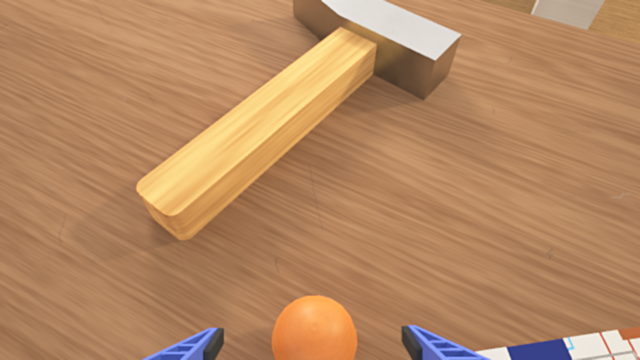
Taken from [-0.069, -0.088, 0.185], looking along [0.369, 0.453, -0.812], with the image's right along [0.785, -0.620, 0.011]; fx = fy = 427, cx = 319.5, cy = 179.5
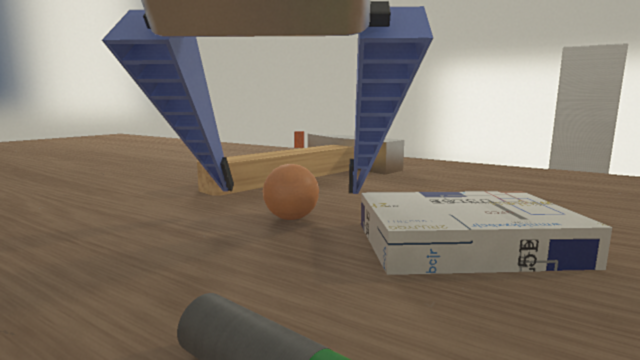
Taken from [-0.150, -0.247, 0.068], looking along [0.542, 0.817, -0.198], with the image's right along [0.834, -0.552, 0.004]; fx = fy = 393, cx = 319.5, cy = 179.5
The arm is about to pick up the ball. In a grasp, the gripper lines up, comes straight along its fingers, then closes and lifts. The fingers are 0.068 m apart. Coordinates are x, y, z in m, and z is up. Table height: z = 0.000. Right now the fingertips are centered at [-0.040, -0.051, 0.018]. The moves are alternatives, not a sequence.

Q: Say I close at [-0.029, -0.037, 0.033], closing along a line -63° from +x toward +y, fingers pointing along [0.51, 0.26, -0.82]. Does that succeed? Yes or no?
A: No

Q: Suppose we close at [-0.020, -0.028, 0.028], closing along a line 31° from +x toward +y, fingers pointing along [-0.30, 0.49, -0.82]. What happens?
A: A finger hits the ball on the way in.

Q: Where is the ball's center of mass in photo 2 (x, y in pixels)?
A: [291, 191]

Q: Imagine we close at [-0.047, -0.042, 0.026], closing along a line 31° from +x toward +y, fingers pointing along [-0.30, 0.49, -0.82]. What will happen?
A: It slips out as the fingers close.

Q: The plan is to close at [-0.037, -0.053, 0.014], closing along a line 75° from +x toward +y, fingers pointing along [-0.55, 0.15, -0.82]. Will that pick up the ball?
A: Yes.

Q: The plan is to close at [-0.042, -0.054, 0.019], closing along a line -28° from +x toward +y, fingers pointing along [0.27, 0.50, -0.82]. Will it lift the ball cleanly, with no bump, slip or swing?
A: Yes.
